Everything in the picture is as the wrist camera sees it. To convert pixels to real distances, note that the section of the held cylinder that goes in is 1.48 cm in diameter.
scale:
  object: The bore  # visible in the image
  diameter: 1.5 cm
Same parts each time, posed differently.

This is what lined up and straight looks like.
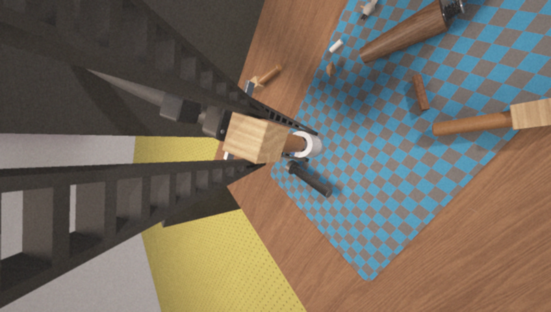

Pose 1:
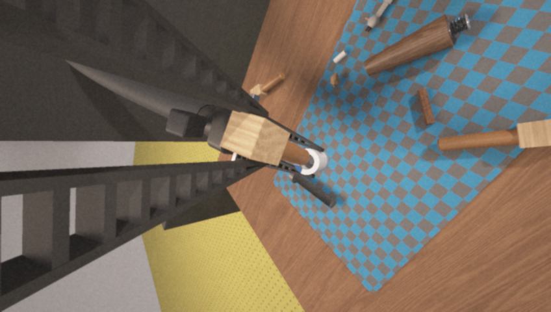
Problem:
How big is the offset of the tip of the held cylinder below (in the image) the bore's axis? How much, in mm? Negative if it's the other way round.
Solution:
-4
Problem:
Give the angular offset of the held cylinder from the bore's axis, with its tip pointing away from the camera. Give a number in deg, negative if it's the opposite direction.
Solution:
-4
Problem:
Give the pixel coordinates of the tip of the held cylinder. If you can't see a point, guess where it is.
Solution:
(302, 157)
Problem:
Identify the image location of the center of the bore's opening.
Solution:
(306, 161)

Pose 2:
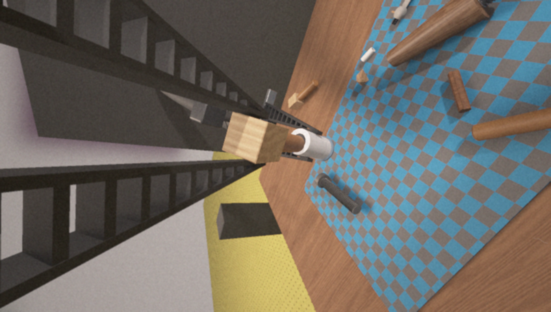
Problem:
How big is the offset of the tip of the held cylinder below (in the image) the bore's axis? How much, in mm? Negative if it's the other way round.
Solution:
+3
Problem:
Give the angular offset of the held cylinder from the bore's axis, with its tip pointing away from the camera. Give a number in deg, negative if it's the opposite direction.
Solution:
+18
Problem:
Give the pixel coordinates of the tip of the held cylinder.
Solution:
(297, 143)
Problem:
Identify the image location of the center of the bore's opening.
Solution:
(298, 141)

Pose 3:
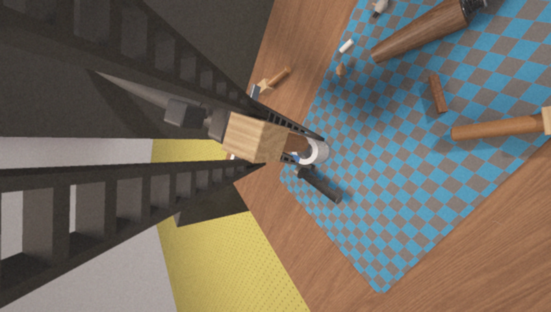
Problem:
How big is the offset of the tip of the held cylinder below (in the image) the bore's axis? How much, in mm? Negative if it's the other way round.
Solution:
-6
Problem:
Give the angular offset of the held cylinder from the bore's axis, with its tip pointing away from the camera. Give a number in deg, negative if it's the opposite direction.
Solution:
0
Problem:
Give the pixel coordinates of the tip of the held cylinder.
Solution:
(300, 143)
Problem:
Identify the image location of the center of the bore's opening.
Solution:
(304, 150)
